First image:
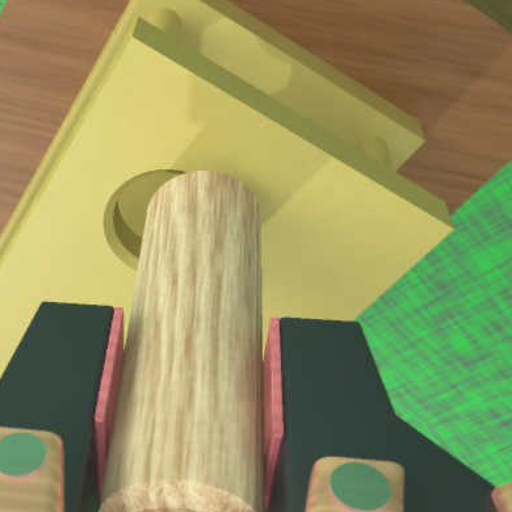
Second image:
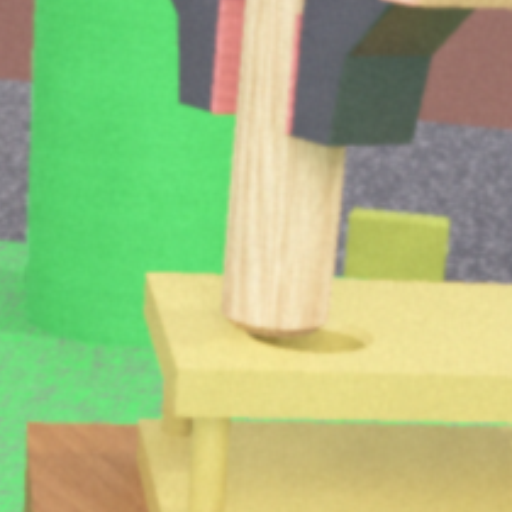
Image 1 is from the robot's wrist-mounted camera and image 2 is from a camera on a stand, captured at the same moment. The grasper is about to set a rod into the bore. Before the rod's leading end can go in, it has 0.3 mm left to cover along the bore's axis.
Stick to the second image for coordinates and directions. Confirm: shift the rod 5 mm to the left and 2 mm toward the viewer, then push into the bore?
No. That move goes the wrong way. Shift the rod 5 mm to the right and 2 mm toward the viewer. Then slide it straight in.

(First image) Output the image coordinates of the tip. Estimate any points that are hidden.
(203, 213)

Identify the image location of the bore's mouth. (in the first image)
(167, 227)

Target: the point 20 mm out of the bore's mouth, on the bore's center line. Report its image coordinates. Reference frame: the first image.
(154, 321)

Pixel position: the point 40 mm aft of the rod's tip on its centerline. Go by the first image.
(185, 446)

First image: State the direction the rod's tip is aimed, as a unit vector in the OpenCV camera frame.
[0.15, -0.70, 0.69]

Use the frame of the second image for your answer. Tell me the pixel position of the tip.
(273, 325)

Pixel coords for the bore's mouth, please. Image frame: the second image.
(310, 334)

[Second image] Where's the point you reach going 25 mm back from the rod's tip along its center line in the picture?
(290, 147)

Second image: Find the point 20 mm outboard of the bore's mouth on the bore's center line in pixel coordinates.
(321, 191)

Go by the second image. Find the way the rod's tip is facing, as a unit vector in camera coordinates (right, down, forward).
[-0.10, 0.95, 0.28]

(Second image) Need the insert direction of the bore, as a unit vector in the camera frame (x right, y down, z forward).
[-0.08, 0.95, 0.30]

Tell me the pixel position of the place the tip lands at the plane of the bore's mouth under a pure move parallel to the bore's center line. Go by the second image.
(273, 327)

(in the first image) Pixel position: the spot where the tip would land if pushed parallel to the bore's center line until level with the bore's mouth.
(203, 212)

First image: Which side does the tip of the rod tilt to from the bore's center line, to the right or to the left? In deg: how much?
0 degrees

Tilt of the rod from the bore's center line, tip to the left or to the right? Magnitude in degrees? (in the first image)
0 degrees
